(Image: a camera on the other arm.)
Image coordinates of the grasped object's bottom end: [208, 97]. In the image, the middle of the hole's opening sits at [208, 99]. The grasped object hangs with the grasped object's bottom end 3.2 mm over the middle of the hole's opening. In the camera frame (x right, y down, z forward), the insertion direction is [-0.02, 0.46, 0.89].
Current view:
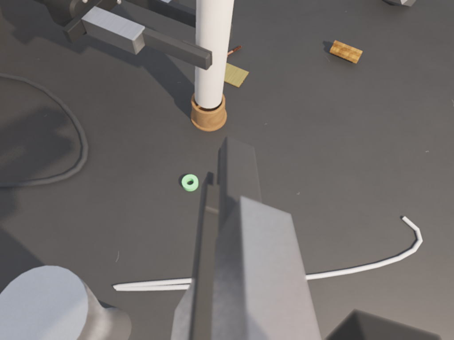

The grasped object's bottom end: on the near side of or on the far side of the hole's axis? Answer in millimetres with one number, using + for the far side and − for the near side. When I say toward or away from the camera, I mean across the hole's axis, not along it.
0
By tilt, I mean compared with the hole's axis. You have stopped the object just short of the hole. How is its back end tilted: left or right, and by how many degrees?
Right, 4°
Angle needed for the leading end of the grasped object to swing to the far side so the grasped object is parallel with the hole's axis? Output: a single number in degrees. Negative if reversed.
0
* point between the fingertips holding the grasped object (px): [220, 47]
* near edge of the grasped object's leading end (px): [208, 108]
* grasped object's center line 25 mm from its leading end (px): [209, 78]
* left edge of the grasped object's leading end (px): [194, 97]
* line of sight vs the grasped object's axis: 40°
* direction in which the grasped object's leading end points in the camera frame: [-0.09, 0.47, 0.88]
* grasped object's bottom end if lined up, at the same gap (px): [208, 97]
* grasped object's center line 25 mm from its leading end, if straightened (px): [207, 78]
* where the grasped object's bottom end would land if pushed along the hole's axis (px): [208, 99]
